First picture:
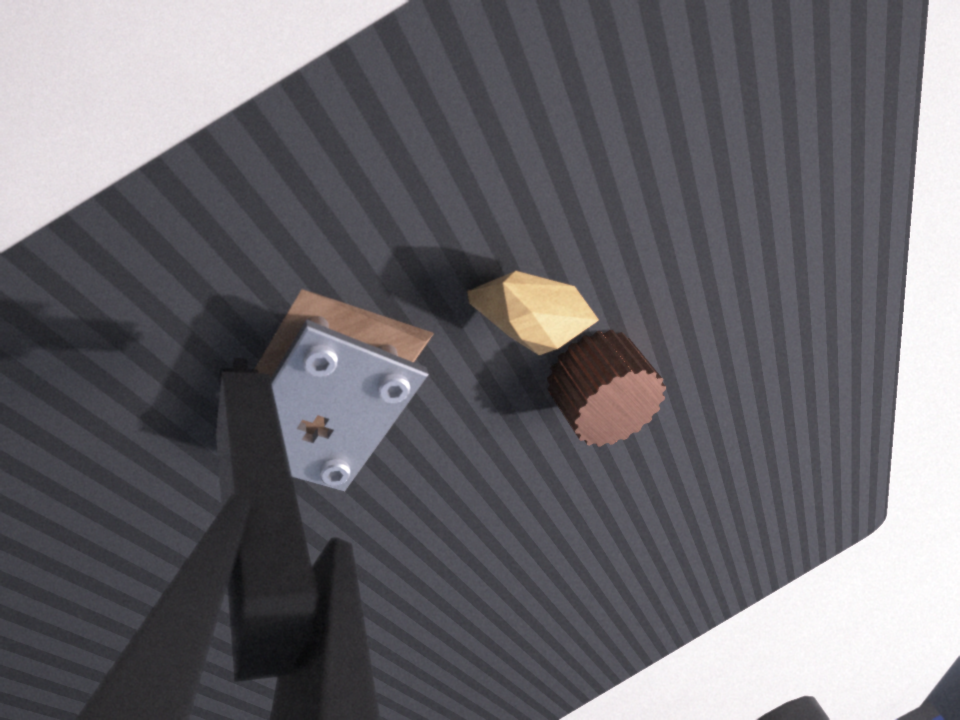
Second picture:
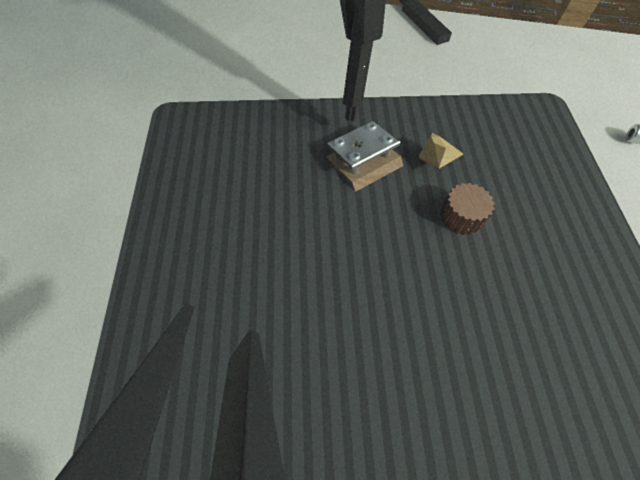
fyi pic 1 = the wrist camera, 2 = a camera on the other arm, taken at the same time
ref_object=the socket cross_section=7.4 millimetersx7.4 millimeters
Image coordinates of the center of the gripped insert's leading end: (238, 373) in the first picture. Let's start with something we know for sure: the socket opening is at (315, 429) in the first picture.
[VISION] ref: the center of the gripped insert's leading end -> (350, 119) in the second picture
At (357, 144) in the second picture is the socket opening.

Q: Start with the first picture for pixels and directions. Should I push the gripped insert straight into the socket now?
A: Not yet. Tilt the gripped insert's tail end 5° left and 9° away from the camera, pivoting on its leading end. Turn it 18° clockwise, as seen from its tail end. Shift the gripped insert 14.5 mm right and 17.4 mm away from the camera. Then slide it straight in.
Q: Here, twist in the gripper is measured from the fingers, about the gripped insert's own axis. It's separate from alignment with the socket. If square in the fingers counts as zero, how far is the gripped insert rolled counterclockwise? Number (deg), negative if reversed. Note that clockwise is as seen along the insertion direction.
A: 20
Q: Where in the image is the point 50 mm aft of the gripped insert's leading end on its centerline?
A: (262, 543)
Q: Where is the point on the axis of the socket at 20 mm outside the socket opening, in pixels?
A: (321, 498)
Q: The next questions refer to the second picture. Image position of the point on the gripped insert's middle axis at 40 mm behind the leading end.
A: (359, 57)
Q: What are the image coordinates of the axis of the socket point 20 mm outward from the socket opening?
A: (357, 117)
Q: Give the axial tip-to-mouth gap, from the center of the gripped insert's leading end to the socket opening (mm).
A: 2.9 mm
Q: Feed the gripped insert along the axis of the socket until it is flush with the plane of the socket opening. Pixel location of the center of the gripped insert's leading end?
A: (350, 122)
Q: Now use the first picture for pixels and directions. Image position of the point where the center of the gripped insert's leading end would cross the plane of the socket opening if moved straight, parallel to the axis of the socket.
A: (238, 364)
